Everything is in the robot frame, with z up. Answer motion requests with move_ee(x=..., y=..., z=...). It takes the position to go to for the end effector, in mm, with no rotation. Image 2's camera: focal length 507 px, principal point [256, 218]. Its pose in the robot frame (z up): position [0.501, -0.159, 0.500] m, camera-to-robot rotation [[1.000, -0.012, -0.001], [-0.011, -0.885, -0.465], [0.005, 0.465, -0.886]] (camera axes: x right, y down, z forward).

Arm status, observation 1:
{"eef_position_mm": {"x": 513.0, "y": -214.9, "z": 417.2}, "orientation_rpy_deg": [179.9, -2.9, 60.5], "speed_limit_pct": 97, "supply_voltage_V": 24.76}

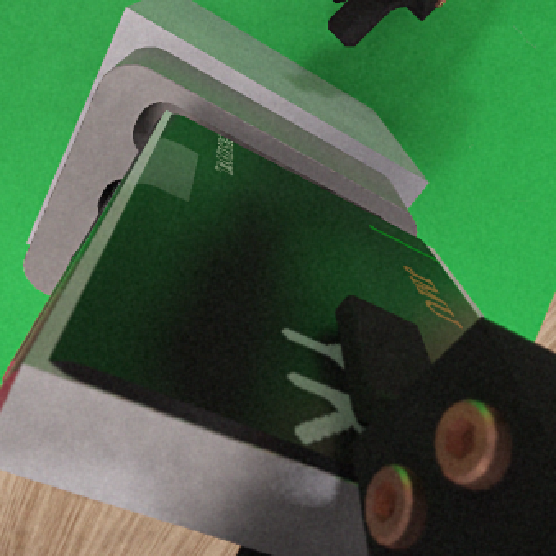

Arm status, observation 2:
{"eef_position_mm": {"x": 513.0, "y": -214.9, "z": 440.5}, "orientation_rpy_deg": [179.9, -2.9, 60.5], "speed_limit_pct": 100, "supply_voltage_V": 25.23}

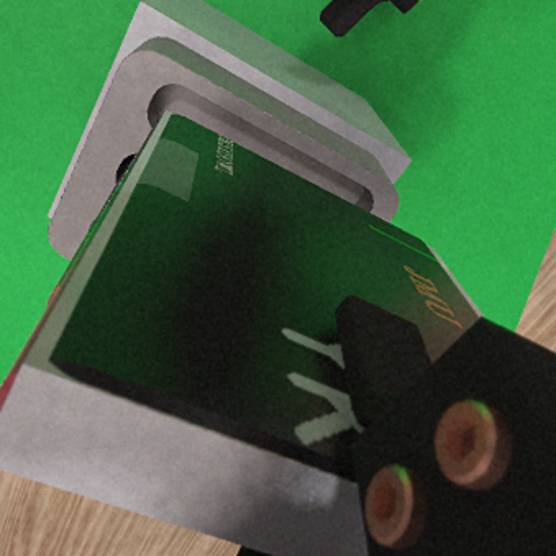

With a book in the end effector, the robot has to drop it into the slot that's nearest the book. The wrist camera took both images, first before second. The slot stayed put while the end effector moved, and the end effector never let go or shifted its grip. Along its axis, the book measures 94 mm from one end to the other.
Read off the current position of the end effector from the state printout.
{"x": 513.0, "y": -214.9, "z": 440.5}
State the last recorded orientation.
[179.9, -2.9, 60.5]
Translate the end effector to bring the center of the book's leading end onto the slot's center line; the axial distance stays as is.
move_ee(x=505.8, y=-220.9, z=440.5)
